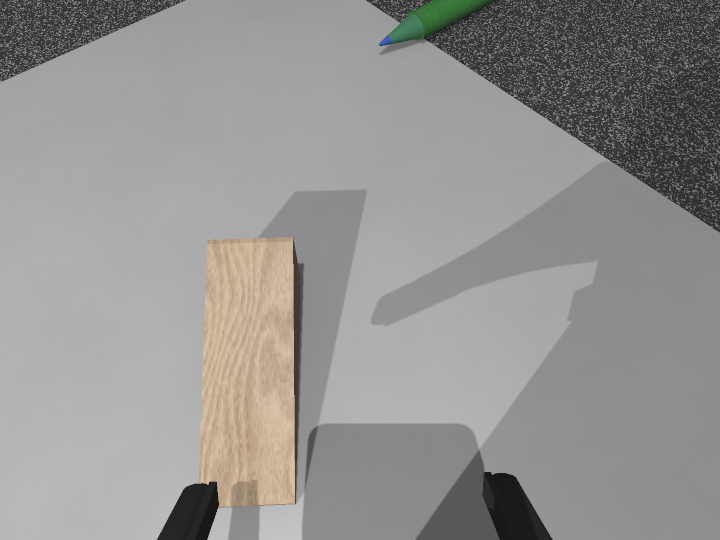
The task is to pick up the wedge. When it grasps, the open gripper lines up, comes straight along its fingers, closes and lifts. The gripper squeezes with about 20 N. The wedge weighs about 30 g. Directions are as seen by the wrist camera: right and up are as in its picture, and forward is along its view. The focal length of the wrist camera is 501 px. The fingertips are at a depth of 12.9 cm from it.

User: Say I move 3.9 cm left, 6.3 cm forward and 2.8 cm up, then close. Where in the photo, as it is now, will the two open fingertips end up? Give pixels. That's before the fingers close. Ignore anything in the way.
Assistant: [162, 345] and [341, 340]

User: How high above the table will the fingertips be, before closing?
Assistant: 1.1 cm

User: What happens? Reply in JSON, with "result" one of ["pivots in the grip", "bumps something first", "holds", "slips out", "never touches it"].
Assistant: {"result": "holds"}

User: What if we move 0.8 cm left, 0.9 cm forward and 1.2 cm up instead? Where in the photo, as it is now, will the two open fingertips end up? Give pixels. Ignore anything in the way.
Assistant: [198, 432] and [445, 424]
